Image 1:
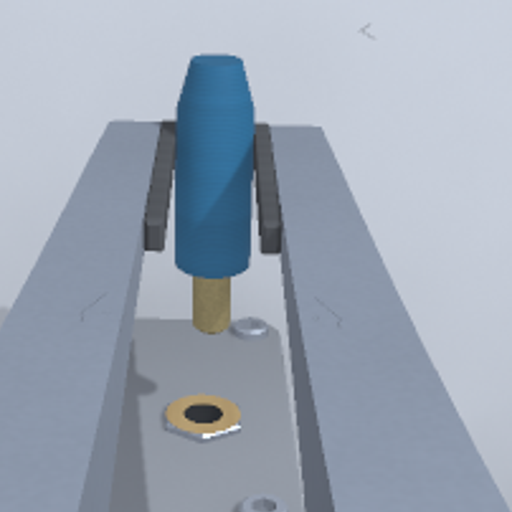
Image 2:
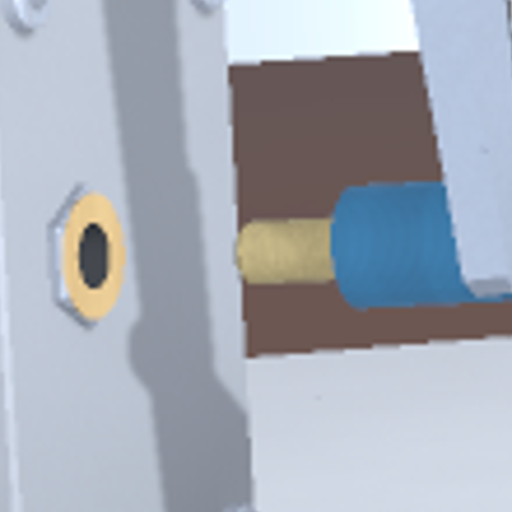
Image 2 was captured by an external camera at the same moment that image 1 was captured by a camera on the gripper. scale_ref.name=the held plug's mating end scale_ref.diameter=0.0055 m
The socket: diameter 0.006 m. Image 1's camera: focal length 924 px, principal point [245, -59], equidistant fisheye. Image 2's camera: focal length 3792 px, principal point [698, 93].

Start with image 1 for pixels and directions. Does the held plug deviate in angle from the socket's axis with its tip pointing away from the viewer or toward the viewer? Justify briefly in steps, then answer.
If it were straight, the held plug would be seen about 62° from end-on
It's seen about 60° from end-on
Its rear end leans 62 - 60 = 2° toward the viewer, so its tip points away from the viewer
=> Away

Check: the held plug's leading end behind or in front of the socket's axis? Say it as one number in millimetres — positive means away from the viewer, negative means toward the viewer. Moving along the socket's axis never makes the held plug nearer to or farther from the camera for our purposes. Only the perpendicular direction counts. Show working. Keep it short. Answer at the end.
Image 1: tip at [211, 327], socket at [203, 413]
Image 2: tip at [244, 253], socket at [93, 256]
Let g be the gap along the axis, d the offset away from image 1's camera, and s the offset to the right in image 1
s ≈ 0.9 mm
In image 1 it looks 12.9 mm out along the axis: 0.84 g + 0.54 d = 12.9
In image 2 it looks 0.0 mm across the axis (down is positive): 0.99 d + 0.11 s = 0.0
Solving: g = 15.4 mm, d = -0.1 mm
=> -0.1

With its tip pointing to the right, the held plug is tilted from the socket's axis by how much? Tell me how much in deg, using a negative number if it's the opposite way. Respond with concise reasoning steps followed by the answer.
Tip at [211, 327]
30 mm back along its center line: [214, 137]
If it were straight, that would be at [215, 134]
The difference has a component of 0.7 px to the left
At about 7.29 px/mm, that's 0.7 / 7.29 = 0.1 mm
Its rear end leans asin(0.1 / 30) = 0° that way
=> 0
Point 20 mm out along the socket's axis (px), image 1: [205, 300]
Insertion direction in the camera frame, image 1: [-0.03, 1.00, 0.06]
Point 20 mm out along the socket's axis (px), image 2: [295, 252]
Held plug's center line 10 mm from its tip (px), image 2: [346, 247]
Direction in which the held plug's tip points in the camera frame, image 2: [-0.94, 0.07, 0.34]
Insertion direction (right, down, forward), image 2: [-0.94, 0.03, 0.34]
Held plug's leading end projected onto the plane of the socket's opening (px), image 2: [88, 256]
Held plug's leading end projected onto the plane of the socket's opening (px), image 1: [209, 414]

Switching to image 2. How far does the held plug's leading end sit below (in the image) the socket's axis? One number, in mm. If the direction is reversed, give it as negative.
0.0
